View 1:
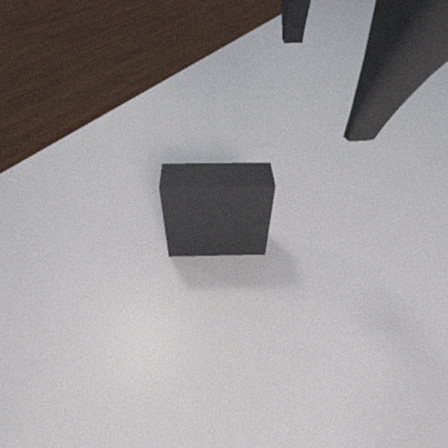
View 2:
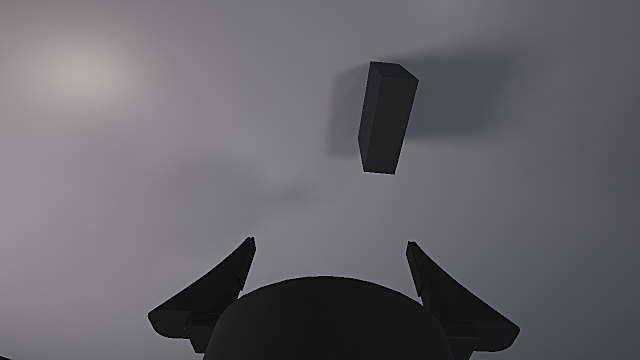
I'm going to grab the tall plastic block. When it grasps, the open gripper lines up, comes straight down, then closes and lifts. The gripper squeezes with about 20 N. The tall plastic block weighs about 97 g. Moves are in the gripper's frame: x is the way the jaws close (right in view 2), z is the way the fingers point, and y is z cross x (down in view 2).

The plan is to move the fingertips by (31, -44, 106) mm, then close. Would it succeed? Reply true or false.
true

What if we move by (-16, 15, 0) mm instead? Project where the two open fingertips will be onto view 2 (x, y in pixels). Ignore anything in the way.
(230, 261) and (373, 265)

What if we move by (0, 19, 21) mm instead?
(266, 241) and (394, 245)

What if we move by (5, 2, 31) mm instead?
(274, 211) and (403, 214)

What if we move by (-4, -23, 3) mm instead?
(243, 205) and (404, 209)

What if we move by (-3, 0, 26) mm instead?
(260, 213) and (392, 217)

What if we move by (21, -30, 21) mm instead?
(294, 176) and (445, 179)

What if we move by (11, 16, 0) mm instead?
(276, 264) and (421, 268)

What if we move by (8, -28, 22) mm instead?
(272, 179) and (420, 182)
